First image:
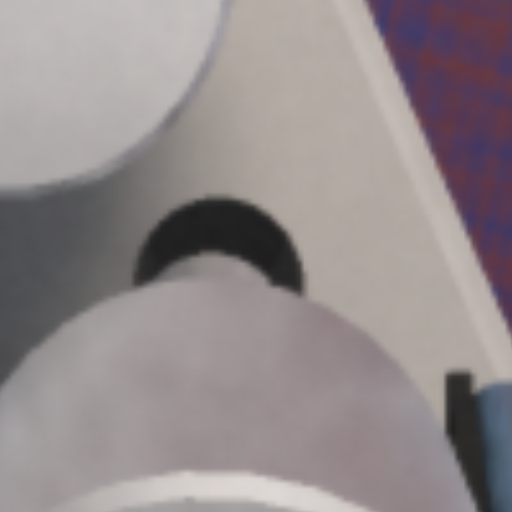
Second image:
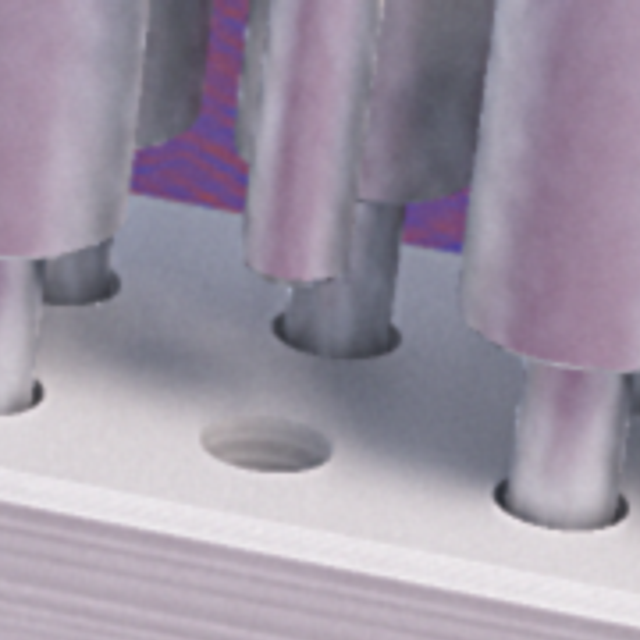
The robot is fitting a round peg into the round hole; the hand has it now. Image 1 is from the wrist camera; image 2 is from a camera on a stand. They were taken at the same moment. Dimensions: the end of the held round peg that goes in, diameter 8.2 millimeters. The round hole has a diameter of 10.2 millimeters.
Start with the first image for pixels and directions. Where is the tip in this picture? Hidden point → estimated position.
[211, 330]

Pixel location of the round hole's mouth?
[218, 287]

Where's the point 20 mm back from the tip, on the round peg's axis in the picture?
[210, 411]

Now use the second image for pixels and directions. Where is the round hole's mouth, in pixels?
[266, 444]

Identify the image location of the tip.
[292, 271]

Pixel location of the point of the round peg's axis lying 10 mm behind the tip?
[308, 148]

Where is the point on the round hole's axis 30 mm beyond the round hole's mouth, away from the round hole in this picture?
[311, 76]

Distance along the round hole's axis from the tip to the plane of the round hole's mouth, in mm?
14 mm

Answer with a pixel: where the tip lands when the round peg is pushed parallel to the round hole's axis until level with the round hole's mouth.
[271, 443]

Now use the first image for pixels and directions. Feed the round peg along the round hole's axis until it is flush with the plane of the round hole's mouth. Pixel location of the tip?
[210, 285]

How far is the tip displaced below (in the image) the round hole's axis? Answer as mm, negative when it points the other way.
0

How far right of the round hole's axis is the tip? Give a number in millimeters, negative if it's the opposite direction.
0

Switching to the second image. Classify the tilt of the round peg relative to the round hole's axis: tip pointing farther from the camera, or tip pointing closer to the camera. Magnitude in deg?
0°

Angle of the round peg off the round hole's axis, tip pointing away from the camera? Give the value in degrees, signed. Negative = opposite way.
0
